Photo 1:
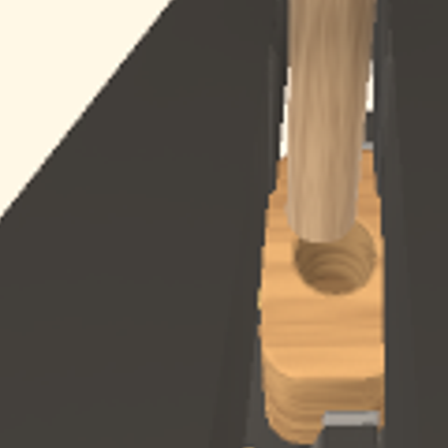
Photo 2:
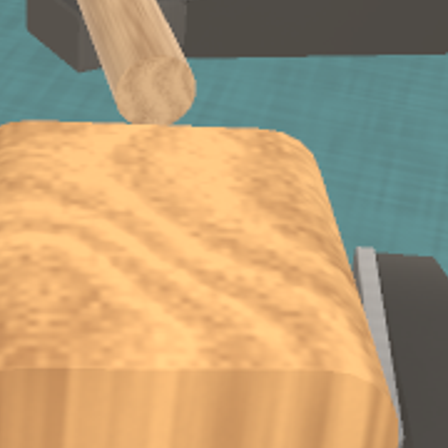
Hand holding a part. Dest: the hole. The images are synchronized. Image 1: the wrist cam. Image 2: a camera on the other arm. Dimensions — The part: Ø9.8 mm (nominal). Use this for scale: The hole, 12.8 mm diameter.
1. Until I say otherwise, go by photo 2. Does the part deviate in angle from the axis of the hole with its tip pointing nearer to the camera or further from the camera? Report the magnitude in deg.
Further, 0.7°
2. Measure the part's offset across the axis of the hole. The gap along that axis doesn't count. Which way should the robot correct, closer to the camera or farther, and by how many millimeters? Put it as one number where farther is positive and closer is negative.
+2 mm
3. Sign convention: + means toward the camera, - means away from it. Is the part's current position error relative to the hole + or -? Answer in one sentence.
The error is +.
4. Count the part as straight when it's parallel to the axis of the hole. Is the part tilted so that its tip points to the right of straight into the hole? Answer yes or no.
yes
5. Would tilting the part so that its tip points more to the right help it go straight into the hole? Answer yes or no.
no
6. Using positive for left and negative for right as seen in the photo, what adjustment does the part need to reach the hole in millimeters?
+4 mm
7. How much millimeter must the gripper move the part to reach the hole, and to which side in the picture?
4 mm to the left
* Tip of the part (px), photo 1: (321, 212)
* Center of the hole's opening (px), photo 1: (335, 252)
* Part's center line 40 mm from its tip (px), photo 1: (331, 30)
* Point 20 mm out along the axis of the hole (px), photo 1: (339, 200)
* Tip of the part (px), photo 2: (155, 92)
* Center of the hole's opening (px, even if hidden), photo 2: (134, 218)
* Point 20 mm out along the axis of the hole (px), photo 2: (127, 125)
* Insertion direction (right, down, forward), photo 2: [0.15, 0.37, -0.92]
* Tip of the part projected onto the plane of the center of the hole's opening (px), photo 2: (168, 196)
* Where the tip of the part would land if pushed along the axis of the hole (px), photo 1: (318, 272)
